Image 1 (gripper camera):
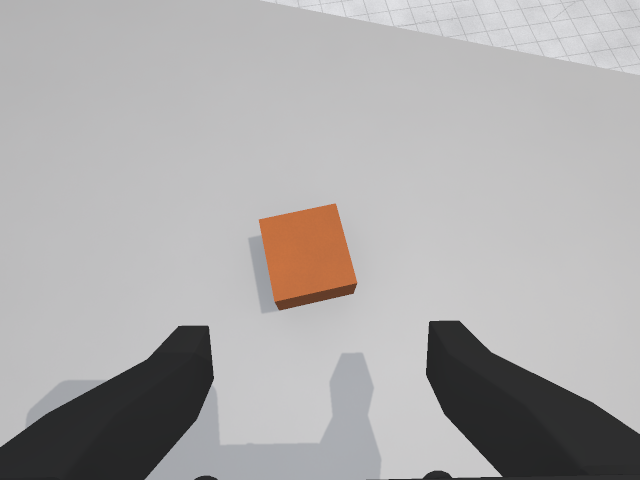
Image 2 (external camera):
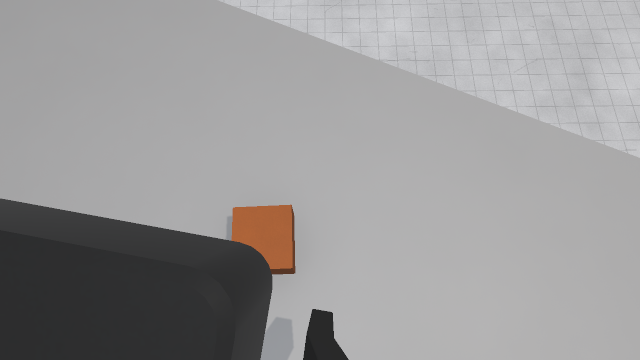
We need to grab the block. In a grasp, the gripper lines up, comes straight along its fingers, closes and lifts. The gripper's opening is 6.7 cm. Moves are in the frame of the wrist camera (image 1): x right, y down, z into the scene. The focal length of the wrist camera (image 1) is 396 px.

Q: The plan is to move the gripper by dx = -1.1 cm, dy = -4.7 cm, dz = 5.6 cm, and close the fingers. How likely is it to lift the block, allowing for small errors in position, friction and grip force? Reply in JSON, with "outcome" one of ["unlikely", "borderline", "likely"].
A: {"outcome": "likely"}
